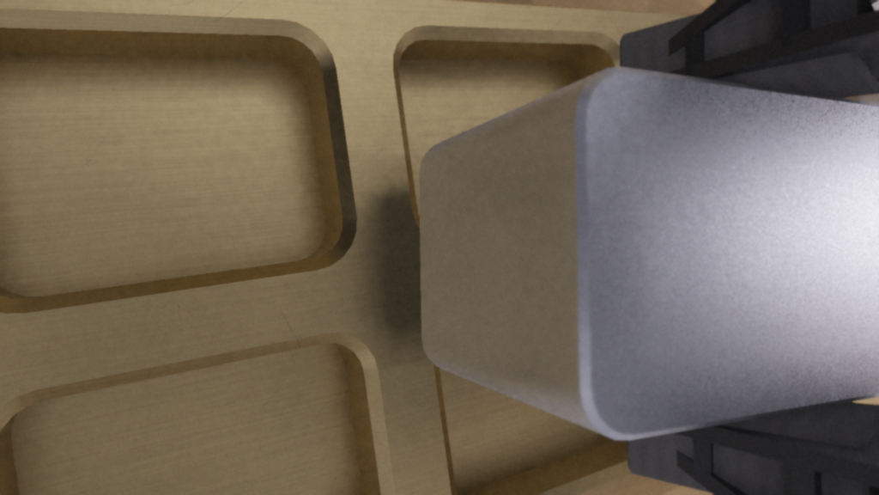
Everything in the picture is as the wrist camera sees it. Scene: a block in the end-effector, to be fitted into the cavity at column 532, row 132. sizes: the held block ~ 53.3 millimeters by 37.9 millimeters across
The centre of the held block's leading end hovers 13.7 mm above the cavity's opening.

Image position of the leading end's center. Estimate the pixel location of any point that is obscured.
(556, 253)
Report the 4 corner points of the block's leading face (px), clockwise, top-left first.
(421, 143), (665, 159), (669, 345), (424, 368)
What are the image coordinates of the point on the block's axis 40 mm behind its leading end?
(754, 250)
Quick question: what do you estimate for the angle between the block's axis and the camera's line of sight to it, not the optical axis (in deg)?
34.9°
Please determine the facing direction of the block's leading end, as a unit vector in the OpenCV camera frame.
[-0.40, 0.02, 0.92]
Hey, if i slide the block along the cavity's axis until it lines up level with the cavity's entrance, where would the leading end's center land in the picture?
(514, 256)
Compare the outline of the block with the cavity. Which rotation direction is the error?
Clockwise
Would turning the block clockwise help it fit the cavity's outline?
No.
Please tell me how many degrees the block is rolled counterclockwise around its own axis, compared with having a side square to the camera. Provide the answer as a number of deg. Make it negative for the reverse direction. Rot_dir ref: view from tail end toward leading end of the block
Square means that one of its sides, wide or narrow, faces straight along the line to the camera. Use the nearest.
0.0
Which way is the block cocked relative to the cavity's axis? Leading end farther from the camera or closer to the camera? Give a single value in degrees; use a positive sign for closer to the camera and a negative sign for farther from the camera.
-2.8
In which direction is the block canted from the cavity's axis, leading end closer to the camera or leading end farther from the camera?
farther
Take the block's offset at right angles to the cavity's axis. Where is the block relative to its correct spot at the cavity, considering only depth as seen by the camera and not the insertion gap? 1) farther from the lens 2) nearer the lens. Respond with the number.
2
